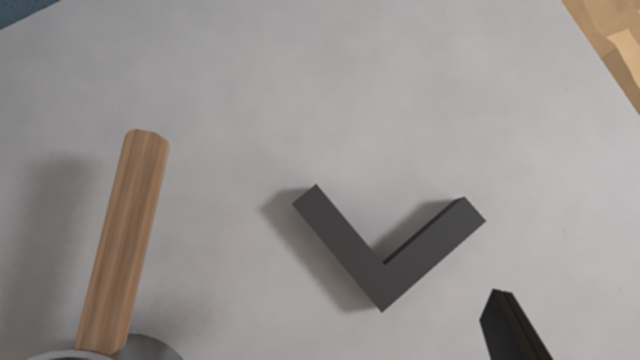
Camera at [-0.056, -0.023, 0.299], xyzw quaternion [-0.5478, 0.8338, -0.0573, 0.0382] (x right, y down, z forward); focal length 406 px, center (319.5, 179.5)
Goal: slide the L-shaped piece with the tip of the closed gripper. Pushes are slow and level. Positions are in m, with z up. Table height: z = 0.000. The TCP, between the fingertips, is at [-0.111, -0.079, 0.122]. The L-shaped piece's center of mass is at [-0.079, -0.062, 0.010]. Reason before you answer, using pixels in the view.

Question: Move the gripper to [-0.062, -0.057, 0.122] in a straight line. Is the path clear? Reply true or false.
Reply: Path of the gripper's tip: [494, 304] to [398, 217]
Height above the table: 0.122 m to 0.122 m
Nothing is in the way.
Answer: true
